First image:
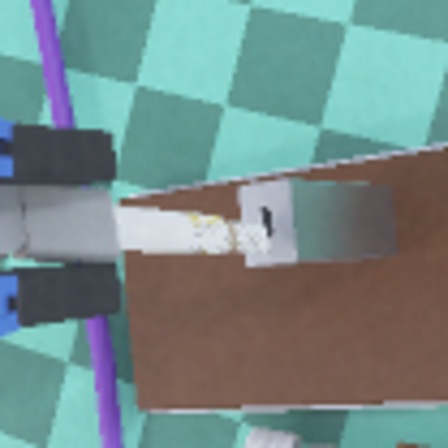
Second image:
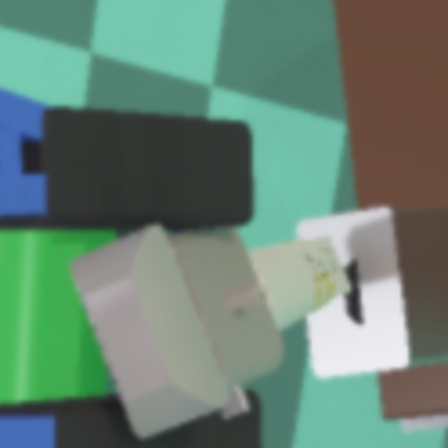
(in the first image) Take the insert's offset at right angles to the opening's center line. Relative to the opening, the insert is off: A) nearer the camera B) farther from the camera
A

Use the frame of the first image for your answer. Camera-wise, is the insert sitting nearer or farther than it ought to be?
nearer

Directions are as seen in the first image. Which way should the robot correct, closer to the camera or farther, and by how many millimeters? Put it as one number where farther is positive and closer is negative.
+1 mm

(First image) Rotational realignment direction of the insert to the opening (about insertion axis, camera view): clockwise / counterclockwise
clockwise

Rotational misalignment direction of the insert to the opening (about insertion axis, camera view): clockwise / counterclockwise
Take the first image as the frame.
counterclockwise

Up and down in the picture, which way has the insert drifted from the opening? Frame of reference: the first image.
Down

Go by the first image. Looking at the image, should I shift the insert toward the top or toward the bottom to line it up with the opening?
Shift it toward the top of the image.

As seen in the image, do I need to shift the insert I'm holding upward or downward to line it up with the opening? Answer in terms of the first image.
upward

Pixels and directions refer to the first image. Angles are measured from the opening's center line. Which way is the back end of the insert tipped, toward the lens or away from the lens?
Away from the lens

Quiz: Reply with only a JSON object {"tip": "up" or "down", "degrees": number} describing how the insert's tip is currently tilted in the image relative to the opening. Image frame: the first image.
{"tip": "down", "degrees": 3.6}

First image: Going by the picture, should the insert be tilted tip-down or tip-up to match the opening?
tip-up

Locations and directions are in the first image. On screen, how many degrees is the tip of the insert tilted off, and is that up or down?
3.6°, down
